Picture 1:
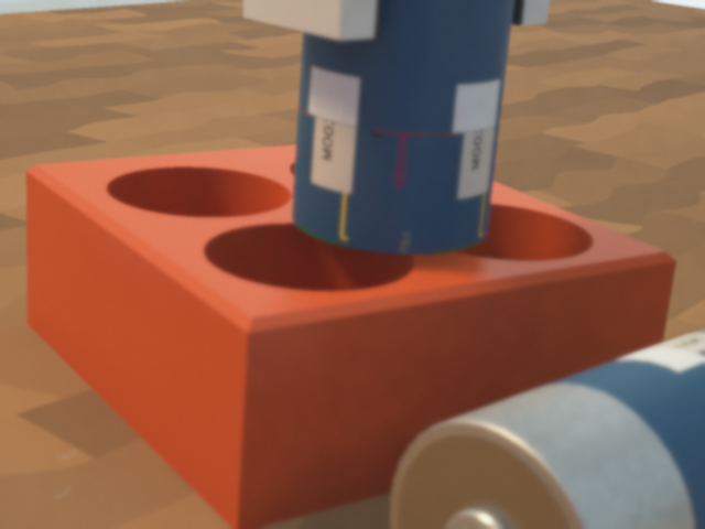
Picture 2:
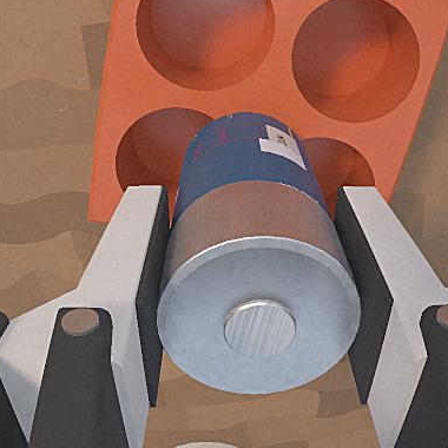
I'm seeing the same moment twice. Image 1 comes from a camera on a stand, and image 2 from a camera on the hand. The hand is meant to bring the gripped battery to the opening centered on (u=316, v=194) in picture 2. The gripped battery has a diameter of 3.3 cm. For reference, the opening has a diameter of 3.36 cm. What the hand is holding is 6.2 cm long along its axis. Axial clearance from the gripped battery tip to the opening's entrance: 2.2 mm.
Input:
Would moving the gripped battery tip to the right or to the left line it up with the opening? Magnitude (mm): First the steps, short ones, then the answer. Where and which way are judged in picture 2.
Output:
Leading end at (245,171), opening at (316,194)
Gap along the axis ≈ 2.2 mm
Pushed straight in, it lands at (245,168)
Its miss has a component of 62.9 px to the left
Scale that way ≈ 3.7 px/mm
Offset = 62.9 / 3.7 = 17.0 mm
Final answer: Right, 17.0 mm
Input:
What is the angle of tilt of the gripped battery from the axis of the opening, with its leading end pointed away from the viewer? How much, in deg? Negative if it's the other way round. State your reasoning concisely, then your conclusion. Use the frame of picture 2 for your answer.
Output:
Leading end at (245,171)
50 mm back along its center line: (256,285)
If it were straight, that would be at (256,285)
The difference has a component of 0.1 px toward the viewer
At about 4.6 px/mm, that's 0.1 / 4.6 = 0.0 mm
Its rear end leans asin(0.0 / 50) = 0° that way
Final answer: 0
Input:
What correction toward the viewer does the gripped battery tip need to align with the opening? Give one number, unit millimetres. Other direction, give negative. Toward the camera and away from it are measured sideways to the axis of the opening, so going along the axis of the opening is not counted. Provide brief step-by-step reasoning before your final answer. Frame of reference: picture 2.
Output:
Picture 2: leading end at (245,171), opening at (316,194)
Picture 1: leading end at (389,224), opening at (496,229)
Let g be the gap along the axis, d the offset away from picture 2's camera, and s the offset to the right in picture 2
s ≈ -17.0 mm
In picture 2 it looks -12.0 mm out along the axis: 0.47 g + 0.88 d + 0.11 s = -12.0
In picture 1 it looks -1.1 mm out along the axis: 0.96 g - 0.1 d + 0.27 s = -1.1
Solving: g = 2.3 mm, d = -12.7 mm
Final answer: -12.7
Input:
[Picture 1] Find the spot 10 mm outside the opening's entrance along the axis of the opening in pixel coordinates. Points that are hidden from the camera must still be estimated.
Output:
(503,174)
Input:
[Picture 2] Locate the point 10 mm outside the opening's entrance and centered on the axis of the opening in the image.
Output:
(322,211)
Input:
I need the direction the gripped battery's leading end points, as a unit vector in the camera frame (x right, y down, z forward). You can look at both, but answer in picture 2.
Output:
[0.00, -0.51, 0.86]
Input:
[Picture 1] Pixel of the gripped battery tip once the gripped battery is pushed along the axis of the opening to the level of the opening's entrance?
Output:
(388,236)
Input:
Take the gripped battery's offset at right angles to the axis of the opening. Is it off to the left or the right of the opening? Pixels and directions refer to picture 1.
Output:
left
